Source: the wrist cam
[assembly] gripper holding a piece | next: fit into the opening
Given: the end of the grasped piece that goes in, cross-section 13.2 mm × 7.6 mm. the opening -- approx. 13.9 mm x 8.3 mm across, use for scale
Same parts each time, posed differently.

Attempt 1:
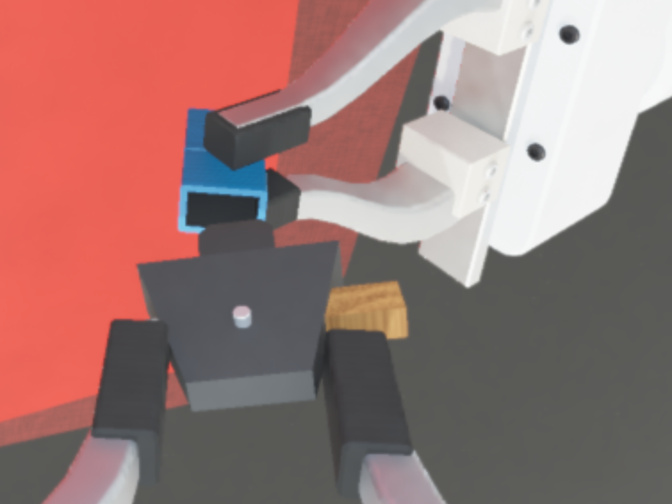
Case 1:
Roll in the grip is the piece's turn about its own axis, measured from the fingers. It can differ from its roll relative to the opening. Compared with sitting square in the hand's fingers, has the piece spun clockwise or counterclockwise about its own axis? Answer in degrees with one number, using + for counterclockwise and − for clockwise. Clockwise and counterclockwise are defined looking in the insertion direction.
9
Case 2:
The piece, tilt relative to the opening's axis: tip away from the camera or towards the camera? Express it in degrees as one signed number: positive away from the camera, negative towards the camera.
0
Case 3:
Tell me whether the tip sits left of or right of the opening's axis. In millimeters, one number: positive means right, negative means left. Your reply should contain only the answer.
2.7
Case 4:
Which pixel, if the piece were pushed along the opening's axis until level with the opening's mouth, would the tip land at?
[236, 203]

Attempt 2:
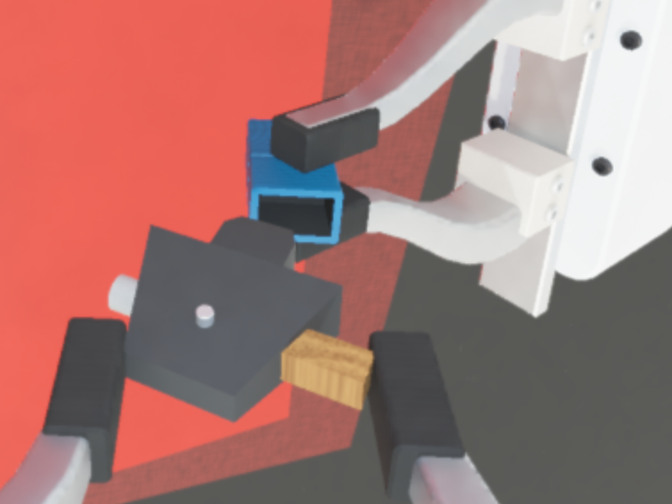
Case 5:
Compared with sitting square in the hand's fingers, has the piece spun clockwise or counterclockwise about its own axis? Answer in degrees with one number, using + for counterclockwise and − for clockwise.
2
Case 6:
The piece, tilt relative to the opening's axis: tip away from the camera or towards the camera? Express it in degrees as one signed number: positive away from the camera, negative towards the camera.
-6
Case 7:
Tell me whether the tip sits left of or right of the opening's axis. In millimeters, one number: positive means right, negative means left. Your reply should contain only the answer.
-5.5
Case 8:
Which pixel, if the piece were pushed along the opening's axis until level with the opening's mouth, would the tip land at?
[265, 213]

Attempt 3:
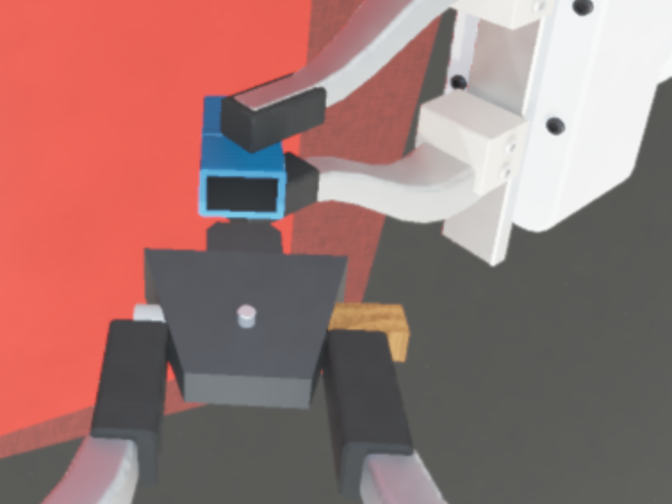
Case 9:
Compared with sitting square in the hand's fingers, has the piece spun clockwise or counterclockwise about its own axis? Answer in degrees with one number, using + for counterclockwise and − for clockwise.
0
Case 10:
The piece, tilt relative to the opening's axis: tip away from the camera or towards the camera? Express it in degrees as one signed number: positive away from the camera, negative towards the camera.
0
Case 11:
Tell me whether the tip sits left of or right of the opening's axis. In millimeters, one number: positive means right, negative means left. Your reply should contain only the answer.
0.0
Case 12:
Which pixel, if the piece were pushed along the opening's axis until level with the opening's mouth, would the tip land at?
[241, 194]

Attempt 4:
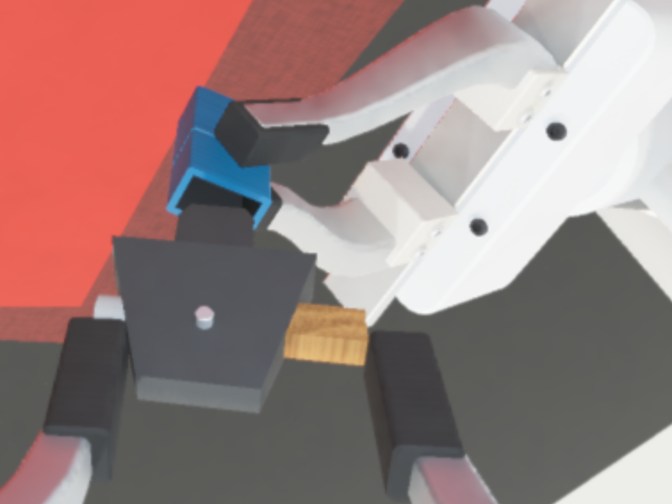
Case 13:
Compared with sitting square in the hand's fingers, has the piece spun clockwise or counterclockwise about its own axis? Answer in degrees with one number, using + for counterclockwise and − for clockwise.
0
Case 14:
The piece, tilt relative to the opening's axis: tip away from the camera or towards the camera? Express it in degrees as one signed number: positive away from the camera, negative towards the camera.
-7
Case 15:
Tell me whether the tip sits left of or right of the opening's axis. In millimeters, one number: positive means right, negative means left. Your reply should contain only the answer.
0.0
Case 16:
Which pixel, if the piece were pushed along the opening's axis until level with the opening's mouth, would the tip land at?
[218, 204]

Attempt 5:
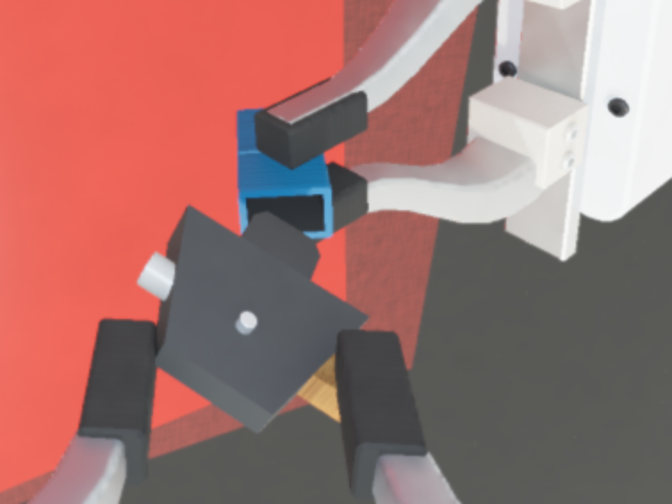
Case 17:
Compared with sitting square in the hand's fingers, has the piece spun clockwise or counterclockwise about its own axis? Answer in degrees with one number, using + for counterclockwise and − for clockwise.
-22
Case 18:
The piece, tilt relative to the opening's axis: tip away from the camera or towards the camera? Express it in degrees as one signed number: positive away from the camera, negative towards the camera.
-1
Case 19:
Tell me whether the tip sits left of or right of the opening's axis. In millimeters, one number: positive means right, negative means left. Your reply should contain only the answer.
-0.5
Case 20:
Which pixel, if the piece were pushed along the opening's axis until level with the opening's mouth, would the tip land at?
[283, 221]

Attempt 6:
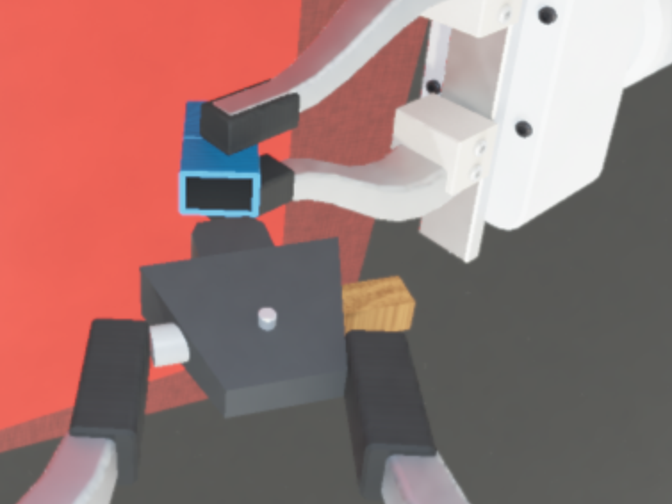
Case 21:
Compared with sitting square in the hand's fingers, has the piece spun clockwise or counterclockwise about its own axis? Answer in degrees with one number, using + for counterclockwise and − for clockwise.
0
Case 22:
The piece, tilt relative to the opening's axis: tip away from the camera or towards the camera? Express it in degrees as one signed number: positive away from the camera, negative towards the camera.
-3
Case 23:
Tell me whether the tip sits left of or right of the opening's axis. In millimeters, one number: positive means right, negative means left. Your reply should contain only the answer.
0.6
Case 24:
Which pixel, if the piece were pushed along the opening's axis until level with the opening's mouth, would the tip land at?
[222, 163]

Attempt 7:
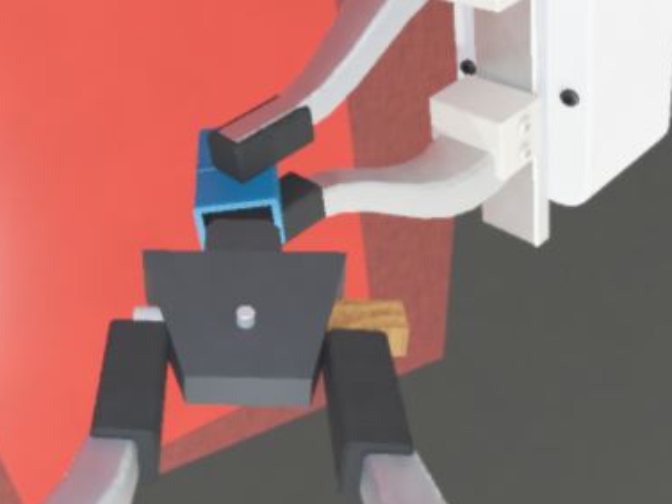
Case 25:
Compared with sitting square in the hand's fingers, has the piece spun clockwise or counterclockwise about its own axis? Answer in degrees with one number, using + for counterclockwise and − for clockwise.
2
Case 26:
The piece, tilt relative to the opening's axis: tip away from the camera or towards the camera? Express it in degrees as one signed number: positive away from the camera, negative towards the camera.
-1
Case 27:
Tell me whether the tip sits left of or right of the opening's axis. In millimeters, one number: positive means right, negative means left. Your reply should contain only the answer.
0.5
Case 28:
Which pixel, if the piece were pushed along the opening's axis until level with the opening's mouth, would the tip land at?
[241, 194]

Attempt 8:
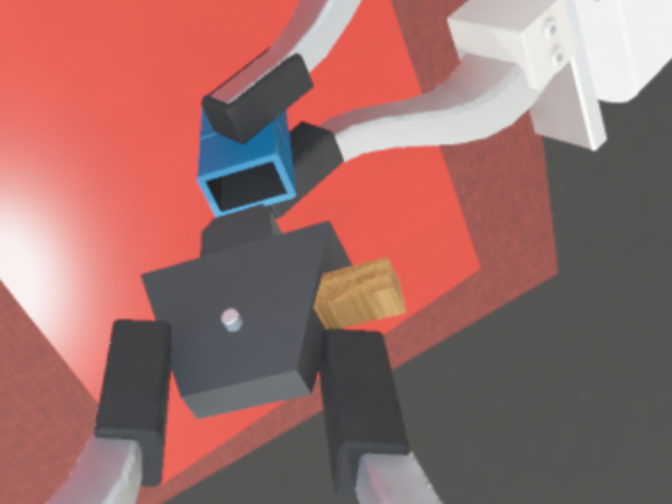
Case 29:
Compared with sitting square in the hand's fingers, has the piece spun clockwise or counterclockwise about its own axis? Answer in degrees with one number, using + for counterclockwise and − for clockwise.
25
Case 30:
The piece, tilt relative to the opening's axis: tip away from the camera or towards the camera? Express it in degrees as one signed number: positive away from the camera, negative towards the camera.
-4
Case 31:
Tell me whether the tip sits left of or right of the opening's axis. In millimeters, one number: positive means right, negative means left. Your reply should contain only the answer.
-0.5
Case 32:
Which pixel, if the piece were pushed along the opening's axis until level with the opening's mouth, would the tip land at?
[243, 180]
